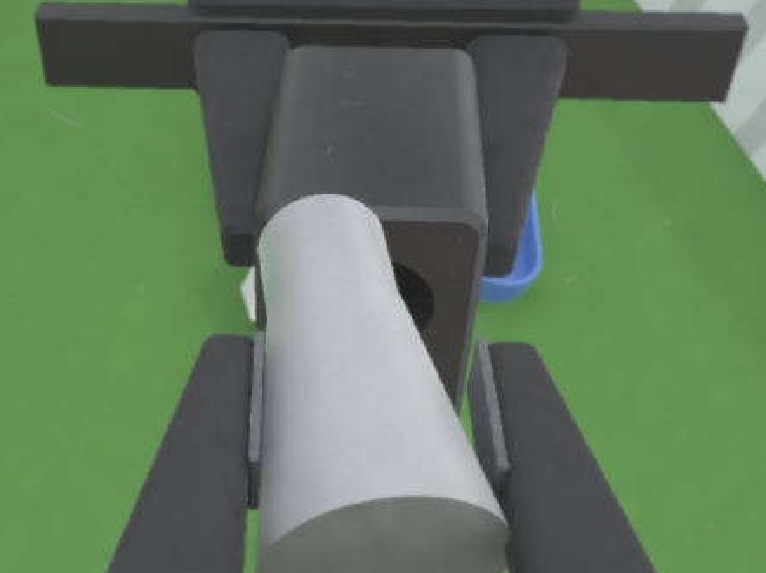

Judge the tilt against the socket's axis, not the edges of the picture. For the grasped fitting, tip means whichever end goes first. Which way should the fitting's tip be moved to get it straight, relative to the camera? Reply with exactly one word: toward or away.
away
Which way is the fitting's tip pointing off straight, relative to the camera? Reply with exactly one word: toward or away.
toward
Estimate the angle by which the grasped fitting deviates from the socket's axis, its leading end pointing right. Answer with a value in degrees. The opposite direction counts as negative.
-11
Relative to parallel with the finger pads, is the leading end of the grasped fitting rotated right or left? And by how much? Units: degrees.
Left, 8°
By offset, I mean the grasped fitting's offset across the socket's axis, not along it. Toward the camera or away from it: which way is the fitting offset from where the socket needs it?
Toward
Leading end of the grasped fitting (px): [319, 240]
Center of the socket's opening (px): [375, 306]
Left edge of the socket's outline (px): [318, 303]
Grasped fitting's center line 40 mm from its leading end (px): [381, 557]
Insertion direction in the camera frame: [0.12, -0.71, 0.70]
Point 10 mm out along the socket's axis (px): [373, 361]
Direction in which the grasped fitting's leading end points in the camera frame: [-0.08, -0.78, 0.62]
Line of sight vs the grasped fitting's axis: 44°
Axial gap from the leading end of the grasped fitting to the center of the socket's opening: 6 mm
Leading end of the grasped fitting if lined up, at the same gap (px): [374, 337]
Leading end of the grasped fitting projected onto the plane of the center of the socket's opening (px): [322, 209]
